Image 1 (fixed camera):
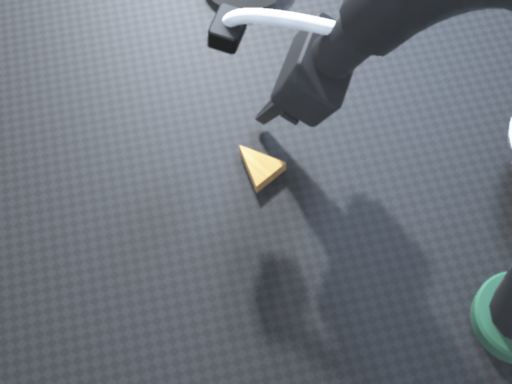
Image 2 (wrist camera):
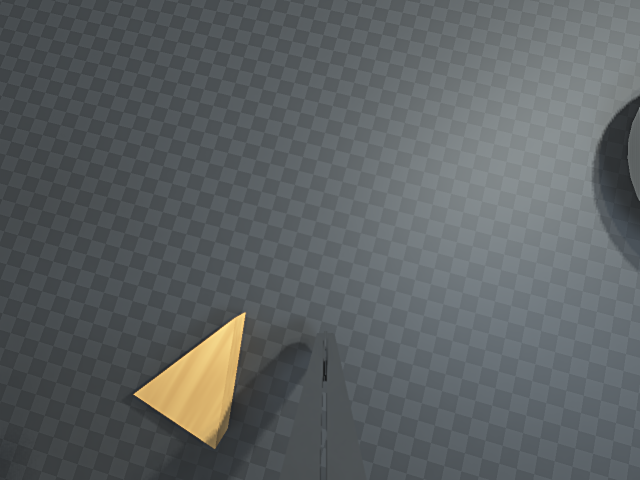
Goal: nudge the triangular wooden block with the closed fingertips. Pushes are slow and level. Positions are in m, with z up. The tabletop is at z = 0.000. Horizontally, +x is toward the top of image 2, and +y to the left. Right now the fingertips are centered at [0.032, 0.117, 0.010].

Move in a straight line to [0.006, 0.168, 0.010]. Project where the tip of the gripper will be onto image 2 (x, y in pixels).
[212, 399]

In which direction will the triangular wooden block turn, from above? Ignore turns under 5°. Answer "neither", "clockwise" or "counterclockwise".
clockwise
